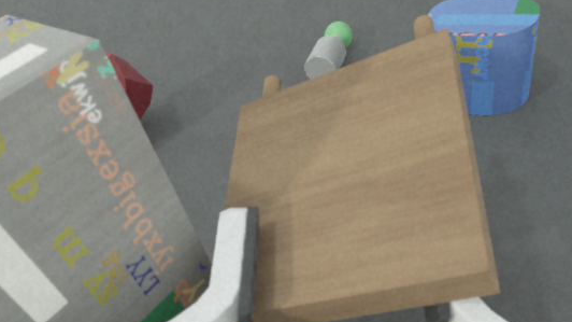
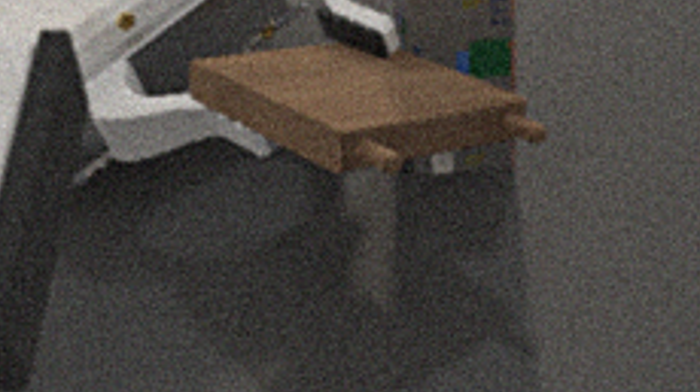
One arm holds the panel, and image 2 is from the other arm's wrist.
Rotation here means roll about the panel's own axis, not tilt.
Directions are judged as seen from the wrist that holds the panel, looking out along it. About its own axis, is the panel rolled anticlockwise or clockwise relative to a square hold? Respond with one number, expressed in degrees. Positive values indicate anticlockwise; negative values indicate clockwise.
30
